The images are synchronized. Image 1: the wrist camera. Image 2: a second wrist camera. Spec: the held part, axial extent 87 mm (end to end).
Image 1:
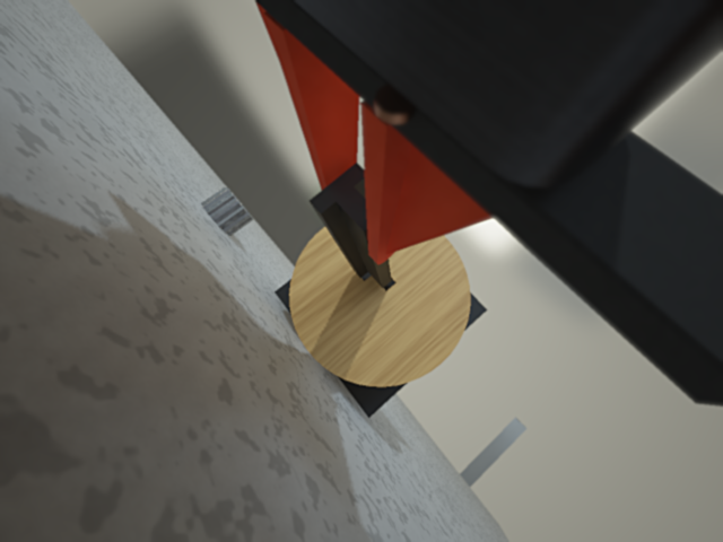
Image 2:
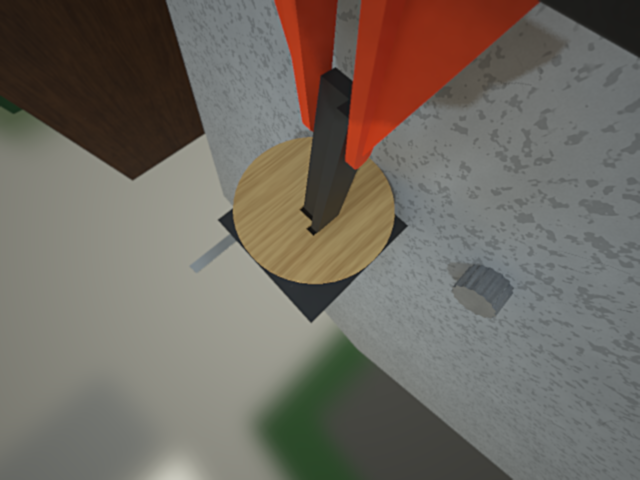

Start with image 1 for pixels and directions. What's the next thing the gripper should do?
Tilt the held part's rear end 5° right and 2° away from the camera, pivoting on its tip. Move the held part 2.2 mm right. Then push it straight in.
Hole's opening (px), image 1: (380, 274)
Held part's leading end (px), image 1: (376, 272)
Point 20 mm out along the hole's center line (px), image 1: (380, 264)
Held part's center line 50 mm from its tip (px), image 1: (366, 243)
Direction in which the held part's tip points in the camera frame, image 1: [0.13, 0.25, 0.96]
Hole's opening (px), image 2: (314, 215)
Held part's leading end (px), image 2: (317, 213)
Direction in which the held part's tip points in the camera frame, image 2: [-0.12, 0.37, 0.92]
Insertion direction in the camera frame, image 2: [-0.04, 0.33, 0.94]
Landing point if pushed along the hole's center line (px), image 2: (317, 215)
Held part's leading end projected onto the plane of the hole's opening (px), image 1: (376, 273)
